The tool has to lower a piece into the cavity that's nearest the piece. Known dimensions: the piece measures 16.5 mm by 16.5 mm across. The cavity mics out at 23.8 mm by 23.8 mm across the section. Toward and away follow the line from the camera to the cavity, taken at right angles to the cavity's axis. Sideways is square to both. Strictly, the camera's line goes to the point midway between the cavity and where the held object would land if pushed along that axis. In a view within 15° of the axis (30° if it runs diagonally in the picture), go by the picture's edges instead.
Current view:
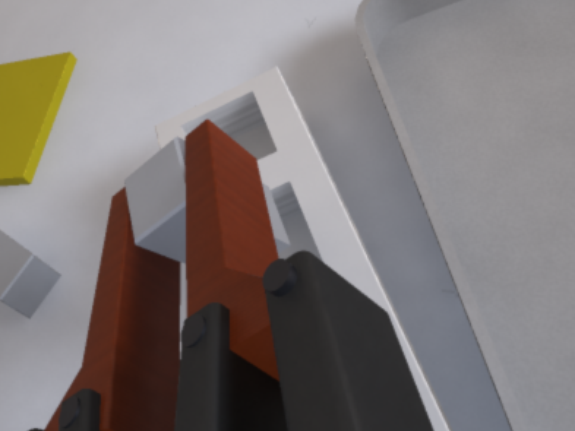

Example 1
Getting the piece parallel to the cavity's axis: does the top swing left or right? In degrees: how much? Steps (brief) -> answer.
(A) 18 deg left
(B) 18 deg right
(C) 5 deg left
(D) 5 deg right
Lower end at (253, 234)
30 mm back along its center line: (162, 192)
If it were straight, that would be at (201, 167)
The difference has a component of 46.2 px left
At about 4.96 px/mm, that's 46.2 / 4.96 = 9.3 mm
Its top leans asin(9.3 / 30) = 18° that way, so its lower end points right
Final answer: B
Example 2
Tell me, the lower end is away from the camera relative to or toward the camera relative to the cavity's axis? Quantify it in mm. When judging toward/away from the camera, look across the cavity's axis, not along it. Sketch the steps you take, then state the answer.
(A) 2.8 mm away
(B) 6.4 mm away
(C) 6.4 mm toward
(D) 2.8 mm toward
Lower end at (253, 234), cavity at (260, 239)
Gap along the axis ≈ 7.7 mm
Pushed straight in, it lands at (265, 248)
Its miss has a component of 10.2 px toward the camera
Scale that way ≈ 3.63 px/mm
Offset = 10.2 / 3.63 = 2.8 mm
Final answer: D
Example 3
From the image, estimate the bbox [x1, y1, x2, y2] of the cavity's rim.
[206, 181, 323, 302]
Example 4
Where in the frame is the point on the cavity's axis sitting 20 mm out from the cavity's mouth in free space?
(230, 199)
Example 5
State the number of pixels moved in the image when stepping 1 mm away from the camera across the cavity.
3.6
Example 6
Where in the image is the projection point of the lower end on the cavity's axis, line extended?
(249, 224)
